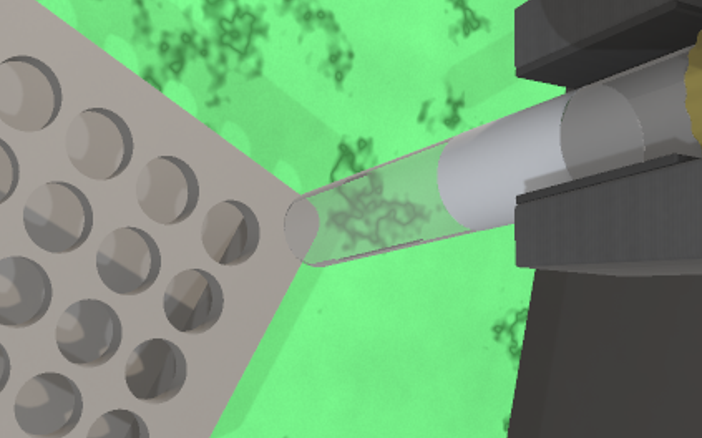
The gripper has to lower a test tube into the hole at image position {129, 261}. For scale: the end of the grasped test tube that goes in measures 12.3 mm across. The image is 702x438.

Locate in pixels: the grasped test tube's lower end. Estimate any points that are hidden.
(313, 230)
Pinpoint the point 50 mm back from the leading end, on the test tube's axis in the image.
(544, 160)
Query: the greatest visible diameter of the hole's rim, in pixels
69 px
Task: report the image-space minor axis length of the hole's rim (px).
64 px
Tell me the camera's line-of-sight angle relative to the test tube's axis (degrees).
33°
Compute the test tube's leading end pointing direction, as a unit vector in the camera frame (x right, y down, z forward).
[-0.43, 0.02, 0.90]
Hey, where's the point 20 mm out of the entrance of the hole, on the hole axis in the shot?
(161, 263)
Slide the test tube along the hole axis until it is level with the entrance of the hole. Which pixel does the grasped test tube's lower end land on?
(165, 231)
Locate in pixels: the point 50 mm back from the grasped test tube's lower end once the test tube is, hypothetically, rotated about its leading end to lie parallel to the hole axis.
(540, 228)
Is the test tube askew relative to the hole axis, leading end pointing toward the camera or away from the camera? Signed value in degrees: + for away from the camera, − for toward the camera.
0
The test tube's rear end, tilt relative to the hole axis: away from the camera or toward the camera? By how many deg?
0°
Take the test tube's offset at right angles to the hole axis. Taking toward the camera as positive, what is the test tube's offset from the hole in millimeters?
-8.5 mm
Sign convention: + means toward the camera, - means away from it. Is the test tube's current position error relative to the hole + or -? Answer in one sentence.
The error is -.
